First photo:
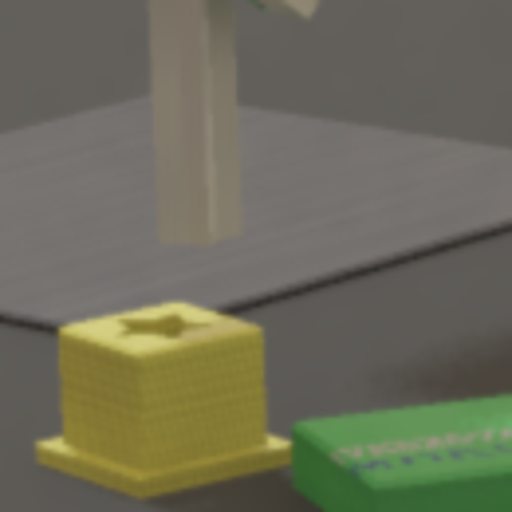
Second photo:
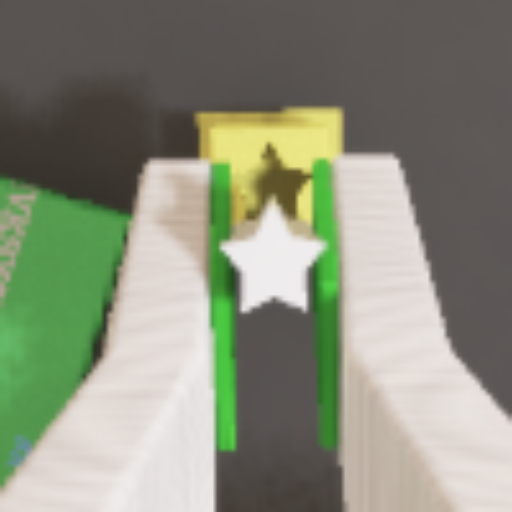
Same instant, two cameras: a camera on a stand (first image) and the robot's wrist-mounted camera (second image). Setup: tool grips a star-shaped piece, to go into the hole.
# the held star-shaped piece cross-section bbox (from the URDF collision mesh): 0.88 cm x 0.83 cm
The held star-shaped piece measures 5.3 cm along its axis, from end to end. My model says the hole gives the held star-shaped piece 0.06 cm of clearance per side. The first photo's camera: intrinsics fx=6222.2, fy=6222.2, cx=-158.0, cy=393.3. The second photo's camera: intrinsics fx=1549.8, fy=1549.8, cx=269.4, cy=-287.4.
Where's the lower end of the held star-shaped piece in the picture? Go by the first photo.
[196, 237]
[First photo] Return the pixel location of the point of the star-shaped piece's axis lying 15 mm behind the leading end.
[190, 91]
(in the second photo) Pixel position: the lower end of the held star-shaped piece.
[272, 236]
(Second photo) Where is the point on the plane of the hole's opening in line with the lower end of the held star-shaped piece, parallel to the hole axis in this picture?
[272, 233]
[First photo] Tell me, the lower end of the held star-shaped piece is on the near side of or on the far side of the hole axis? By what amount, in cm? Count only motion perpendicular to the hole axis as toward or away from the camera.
0.3 cm to the far side
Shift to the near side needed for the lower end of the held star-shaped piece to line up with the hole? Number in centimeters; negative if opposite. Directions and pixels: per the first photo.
0.3
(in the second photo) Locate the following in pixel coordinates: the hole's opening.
[270, 189]
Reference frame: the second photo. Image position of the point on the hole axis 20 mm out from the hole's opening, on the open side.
[270, 191]
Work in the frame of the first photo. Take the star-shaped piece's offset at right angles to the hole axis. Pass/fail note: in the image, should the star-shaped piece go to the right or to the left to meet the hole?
To the left
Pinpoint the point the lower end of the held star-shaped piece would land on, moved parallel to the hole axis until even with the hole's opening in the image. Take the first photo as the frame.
[199, 317]
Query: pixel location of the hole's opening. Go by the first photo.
[159, 326]
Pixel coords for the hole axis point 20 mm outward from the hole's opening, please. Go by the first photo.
[151, 131]
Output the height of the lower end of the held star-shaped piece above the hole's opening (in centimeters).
0.8
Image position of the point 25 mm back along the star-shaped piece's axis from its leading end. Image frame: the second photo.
[273, 246]
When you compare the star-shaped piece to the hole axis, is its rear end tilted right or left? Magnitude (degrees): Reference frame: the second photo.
0.0°
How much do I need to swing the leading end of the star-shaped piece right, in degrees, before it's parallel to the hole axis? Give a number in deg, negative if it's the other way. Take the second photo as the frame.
0.0
